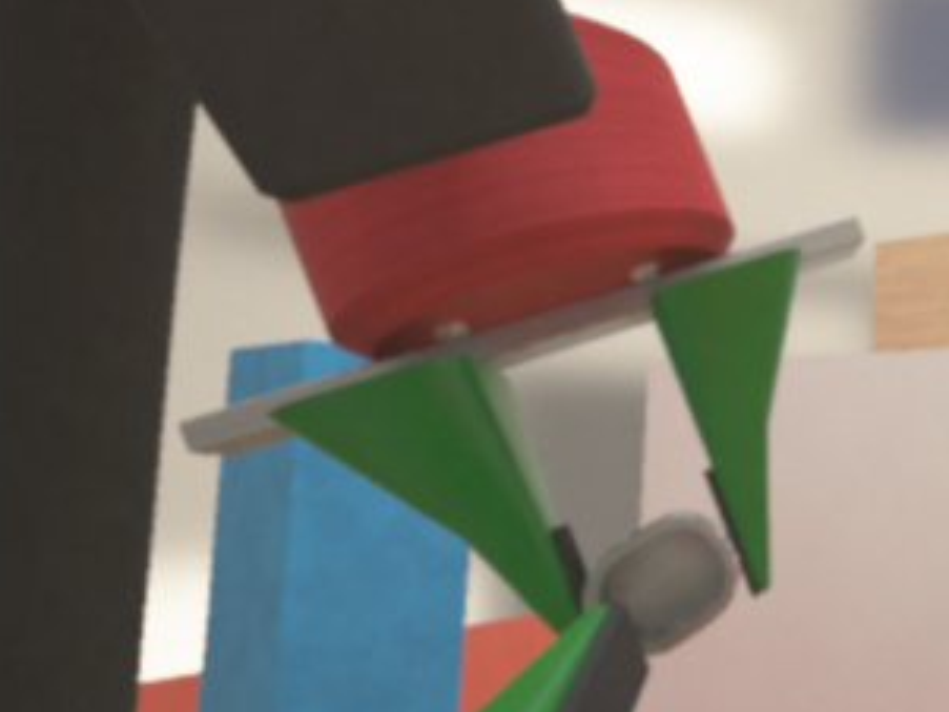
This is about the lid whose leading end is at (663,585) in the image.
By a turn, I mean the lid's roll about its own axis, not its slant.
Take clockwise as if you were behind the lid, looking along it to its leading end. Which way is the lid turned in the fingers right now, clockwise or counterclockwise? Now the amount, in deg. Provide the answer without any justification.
clockwise, 12°
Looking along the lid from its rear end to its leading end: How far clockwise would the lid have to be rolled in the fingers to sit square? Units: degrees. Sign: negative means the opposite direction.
-12
